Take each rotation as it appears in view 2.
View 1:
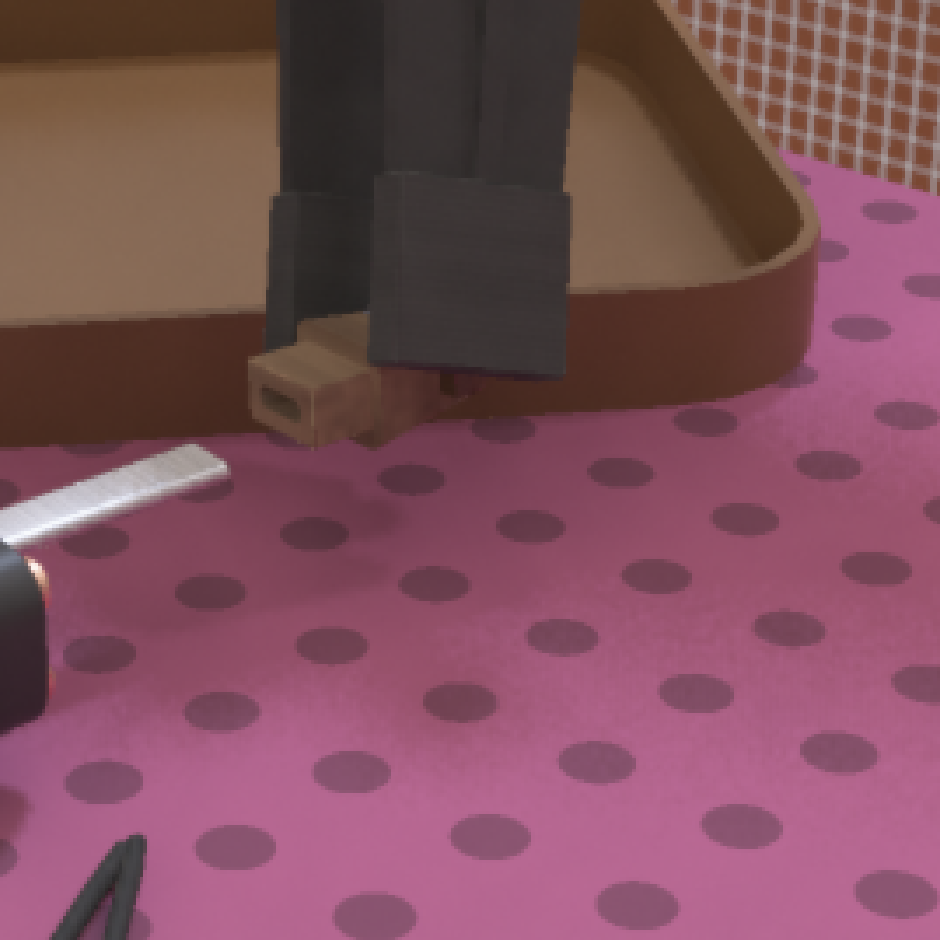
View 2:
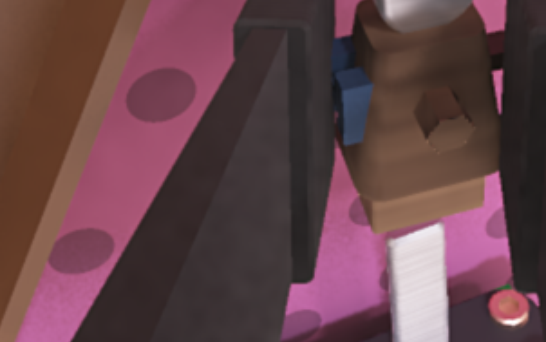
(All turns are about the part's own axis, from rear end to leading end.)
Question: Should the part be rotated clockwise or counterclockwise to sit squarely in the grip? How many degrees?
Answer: Clockwise, 20°
